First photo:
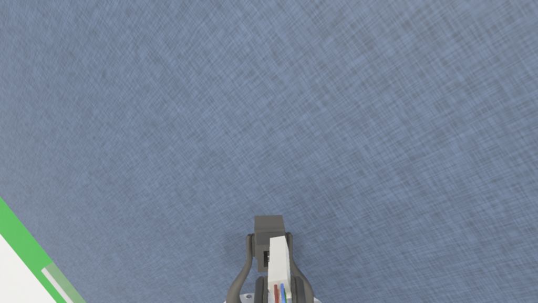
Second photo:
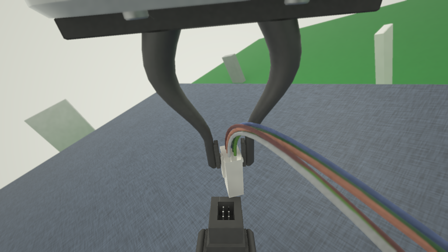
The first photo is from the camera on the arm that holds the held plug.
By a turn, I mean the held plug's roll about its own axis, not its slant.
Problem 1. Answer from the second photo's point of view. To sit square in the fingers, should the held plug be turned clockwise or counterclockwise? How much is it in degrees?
Clockwise, 11°
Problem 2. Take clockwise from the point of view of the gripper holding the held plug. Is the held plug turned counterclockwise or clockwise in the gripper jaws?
Counterclockwise
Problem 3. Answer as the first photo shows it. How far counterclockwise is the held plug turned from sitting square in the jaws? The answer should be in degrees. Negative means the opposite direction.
11
